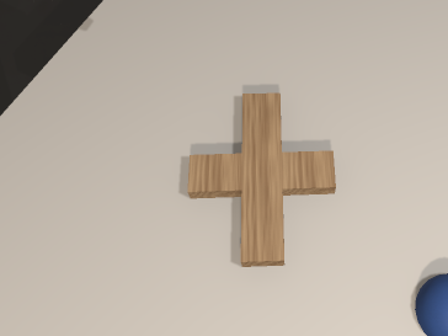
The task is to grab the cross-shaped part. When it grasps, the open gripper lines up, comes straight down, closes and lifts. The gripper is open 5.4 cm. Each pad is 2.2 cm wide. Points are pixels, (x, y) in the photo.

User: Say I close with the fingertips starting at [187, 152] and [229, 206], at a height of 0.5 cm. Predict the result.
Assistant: A finger hits the cross-shaped part on the way in.
